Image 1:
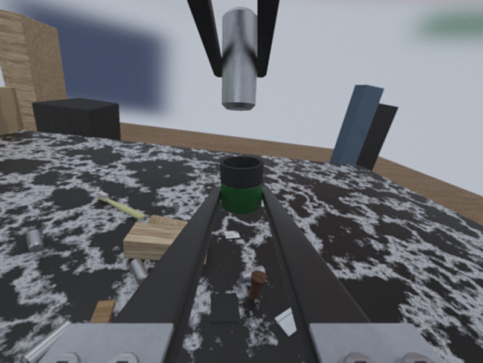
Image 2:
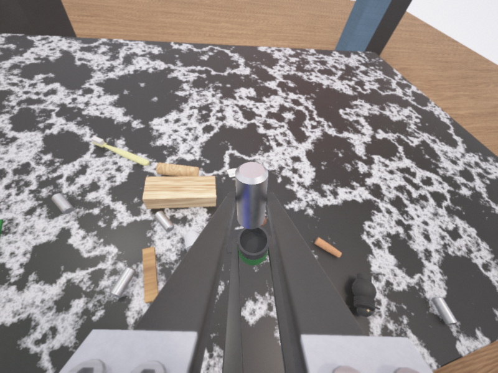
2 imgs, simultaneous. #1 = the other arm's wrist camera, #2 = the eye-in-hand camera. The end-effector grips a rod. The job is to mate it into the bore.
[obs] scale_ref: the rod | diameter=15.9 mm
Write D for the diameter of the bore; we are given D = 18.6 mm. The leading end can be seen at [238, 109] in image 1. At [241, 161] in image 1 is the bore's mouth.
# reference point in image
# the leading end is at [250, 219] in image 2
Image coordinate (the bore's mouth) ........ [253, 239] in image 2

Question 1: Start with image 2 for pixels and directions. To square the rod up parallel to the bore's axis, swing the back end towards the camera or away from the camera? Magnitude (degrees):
11° towards
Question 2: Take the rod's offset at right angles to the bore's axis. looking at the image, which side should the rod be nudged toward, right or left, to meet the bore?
right
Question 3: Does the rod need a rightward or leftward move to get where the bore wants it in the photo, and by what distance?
Rightward, 2.0 mm
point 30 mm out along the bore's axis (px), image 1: [242, 97]
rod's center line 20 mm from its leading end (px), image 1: [239, 62]
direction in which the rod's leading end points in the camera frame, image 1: [-0.03, 0.98, 0.21]
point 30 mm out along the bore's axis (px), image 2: [254, 219]
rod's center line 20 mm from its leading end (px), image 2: [251, 196]
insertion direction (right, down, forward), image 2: [0.00, 0.57, 0.82]
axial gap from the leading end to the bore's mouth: 24.8 mm
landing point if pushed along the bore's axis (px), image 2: [250, 235]
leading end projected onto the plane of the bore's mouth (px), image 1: [238, 160]
